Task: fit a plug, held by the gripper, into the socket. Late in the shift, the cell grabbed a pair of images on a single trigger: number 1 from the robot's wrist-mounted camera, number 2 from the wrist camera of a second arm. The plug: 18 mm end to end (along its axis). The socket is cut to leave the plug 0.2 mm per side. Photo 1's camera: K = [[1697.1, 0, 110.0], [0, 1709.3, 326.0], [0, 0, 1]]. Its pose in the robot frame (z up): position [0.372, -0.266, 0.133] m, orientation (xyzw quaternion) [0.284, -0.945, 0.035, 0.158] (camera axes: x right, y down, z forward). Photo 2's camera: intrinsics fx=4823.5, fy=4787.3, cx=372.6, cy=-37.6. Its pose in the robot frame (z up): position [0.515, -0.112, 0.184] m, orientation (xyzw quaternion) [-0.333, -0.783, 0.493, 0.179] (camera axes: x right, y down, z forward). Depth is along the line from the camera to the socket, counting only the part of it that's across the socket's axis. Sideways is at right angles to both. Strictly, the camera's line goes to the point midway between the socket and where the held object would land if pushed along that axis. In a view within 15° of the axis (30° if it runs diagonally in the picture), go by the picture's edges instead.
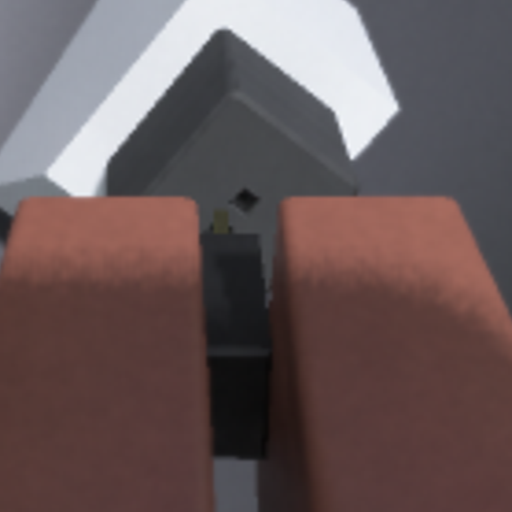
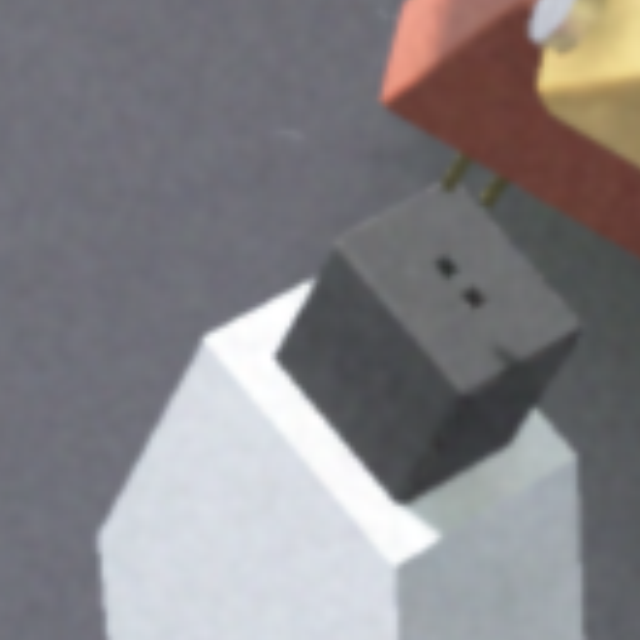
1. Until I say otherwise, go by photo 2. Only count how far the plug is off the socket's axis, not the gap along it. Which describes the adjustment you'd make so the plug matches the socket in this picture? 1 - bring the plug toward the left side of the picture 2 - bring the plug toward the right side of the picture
2

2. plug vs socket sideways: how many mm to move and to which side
2.5 mm, right
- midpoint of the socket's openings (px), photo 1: (231, 217)
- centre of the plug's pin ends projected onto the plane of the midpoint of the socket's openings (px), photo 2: (414, 282)
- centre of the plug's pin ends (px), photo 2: (466, 194)
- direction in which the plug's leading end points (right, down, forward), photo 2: [-0.35, 0.58, 0.73]
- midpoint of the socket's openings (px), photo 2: (462, 282)

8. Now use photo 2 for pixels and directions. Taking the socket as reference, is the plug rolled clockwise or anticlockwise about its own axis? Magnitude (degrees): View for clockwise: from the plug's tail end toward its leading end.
38° anticlockwise

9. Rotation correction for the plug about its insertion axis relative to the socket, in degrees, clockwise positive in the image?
+38
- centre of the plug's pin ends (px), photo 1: (219, 236)

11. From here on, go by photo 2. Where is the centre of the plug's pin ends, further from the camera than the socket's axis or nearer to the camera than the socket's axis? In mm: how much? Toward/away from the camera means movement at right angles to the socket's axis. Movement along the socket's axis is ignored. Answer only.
2.0 mm nearer
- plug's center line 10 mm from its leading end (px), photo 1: (225, 322)
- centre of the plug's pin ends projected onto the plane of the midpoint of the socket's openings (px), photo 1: (211, 174)
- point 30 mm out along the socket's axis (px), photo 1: (272, 477)

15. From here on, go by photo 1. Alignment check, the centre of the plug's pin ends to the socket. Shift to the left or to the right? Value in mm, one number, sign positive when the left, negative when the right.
-0.9

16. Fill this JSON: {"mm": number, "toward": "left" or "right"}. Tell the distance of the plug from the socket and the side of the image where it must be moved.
{"mm": 0.9, "toward": "right"}
